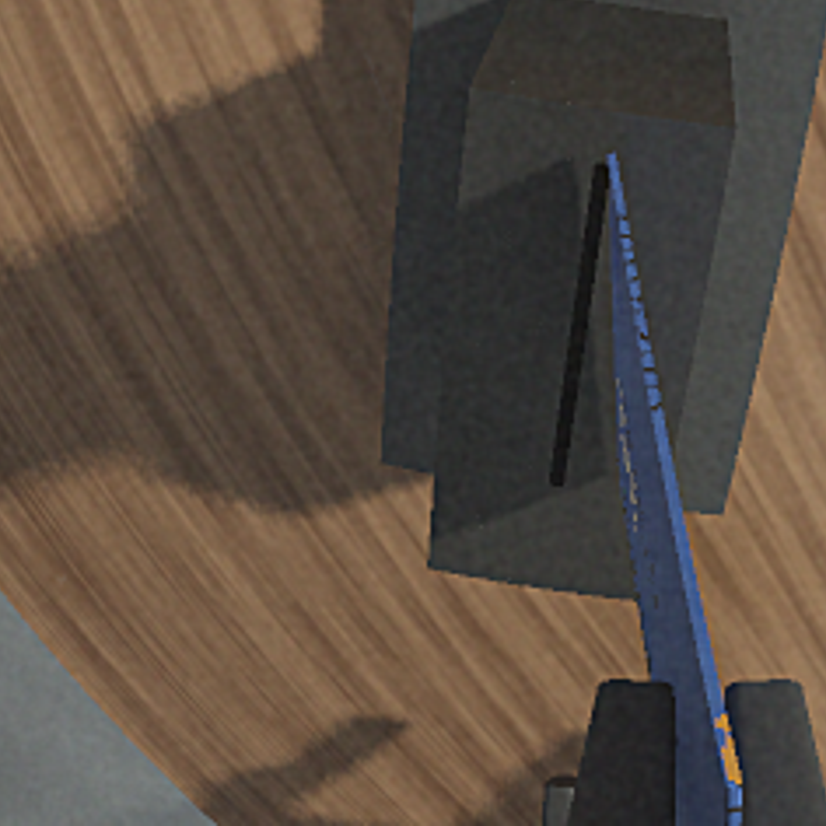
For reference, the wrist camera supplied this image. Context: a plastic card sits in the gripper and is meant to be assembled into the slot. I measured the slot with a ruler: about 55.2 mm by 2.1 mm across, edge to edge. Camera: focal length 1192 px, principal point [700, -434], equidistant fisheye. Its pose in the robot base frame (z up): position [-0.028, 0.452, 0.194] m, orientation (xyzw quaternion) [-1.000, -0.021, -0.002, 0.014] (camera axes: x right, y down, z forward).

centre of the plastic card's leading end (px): [616, 331]
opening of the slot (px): [577, 340]
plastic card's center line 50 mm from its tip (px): [664, 625]
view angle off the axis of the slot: 36°
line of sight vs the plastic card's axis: 37°
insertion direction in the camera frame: [0.00, 0.03, 1.00]
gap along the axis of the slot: 3 mm
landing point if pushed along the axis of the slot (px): [617, 320]
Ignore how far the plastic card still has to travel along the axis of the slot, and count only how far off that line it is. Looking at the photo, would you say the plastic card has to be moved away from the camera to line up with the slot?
Yes
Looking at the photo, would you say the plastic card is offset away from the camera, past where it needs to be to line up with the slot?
No
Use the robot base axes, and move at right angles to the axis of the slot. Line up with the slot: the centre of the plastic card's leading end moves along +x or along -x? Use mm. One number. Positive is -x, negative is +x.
+5
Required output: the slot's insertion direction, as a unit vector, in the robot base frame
[0.00, 0.00, -1.00]
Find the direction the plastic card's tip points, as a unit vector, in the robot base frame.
[-0.14, 0.03, -0.99]
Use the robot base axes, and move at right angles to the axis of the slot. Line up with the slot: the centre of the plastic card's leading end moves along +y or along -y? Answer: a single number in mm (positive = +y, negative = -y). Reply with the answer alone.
-4
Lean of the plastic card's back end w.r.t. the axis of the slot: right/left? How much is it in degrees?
right, 8°
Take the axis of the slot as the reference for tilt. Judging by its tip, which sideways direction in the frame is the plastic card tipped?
Left
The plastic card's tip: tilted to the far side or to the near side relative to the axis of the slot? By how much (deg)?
near side, 1°
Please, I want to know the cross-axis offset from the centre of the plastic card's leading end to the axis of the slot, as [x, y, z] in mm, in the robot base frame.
[-5.2, -3.8, 0.0]
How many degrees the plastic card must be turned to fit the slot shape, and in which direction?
8° clockwise
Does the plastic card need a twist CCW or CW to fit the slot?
It needs an 8° twist CW.
